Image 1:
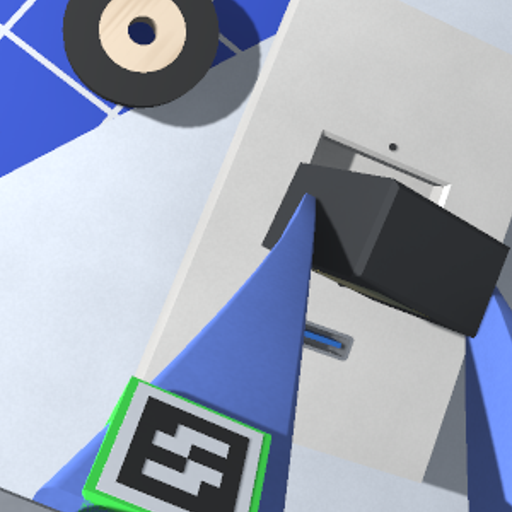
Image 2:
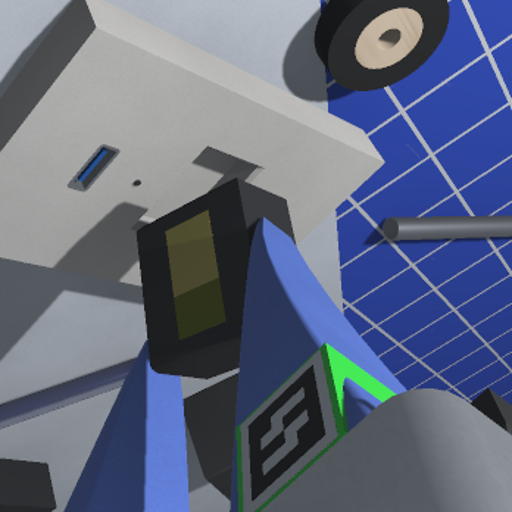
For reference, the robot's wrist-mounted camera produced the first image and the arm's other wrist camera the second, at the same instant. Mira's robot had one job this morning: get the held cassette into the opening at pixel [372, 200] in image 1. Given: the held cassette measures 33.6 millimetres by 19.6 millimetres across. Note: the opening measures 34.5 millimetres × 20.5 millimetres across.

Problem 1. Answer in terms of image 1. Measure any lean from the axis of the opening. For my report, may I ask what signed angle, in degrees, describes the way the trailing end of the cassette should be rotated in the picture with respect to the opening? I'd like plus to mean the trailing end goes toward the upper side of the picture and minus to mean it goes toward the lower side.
+2°
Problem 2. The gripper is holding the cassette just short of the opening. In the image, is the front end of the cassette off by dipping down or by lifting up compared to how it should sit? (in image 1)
up
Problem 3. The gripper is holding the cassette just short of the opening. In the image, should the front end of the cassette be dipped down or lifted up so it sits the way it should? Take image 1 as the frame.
down
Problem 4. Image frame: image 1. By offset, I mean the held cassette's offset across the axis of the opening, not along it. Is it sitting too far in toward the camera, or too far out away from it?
Too far in toward the camera
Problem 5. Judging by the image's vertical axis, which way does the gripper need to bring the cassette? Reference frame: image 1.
Up
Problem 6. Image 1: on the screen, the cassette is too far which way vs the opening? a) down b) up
a
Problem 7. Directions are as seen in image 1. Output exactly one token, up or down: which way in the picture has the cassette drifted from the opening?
down
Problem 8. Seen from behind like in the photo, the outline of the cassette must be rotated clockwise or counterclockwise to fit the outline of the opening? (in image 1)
counterclockwise
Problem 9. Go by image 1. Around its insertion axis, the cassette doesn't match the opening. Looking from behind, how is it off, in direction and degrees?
Clockwise by 4°
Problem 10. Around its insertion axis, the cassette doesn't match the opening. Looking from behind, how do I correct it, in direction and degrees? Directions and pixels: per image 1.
Counter-clockwise by 4°
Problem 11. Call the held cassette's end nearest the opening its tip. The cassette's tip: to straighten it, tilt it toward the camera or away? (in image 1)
Away, by 17°.
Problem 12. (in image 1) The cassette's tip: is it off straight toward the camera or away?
Toward, by 17°.
